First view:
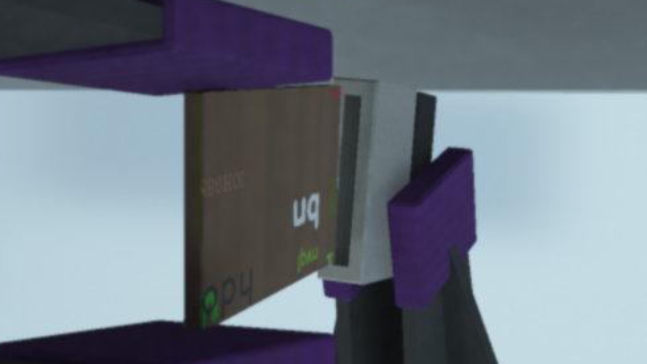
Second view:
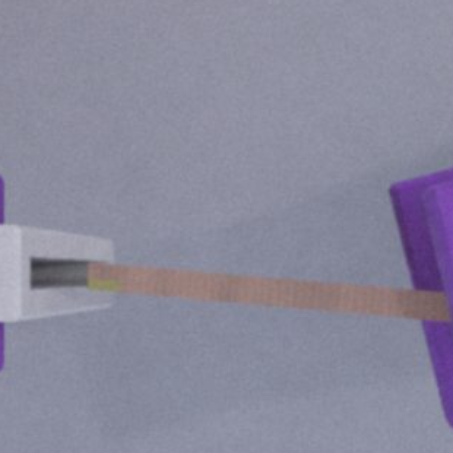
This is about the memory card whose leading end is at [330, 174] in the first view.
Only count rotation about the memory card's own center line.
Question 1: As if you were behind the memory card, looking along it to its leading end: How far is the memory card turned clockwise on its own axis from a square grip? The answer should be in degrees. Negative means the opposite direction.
+7
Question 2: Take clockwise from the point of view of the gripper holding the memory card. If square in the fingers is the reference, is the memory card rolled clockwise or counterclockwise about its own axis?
clockwise
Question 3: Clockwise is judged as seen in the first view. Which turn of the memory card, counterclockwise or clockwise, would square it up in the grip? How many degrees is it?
counterclockwise, 7°
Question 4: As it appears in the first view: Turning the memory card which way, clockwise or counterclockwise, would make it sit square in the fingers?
counterclockwise
